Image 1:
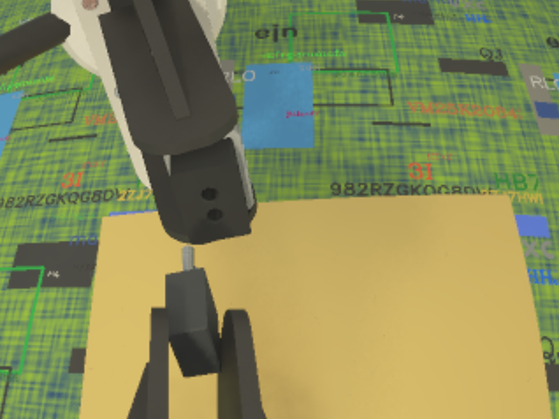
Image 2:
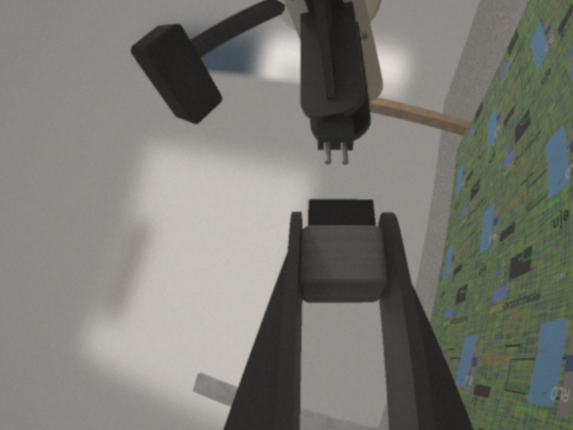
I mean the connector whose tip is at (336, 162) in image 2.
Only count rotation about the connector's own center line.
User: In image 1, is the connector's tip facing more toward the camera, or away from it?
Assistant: away
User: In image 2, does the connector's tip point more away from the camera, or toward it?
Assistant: toward
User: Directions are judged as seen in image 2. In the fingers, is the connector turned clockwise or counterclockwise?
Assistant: clockwise
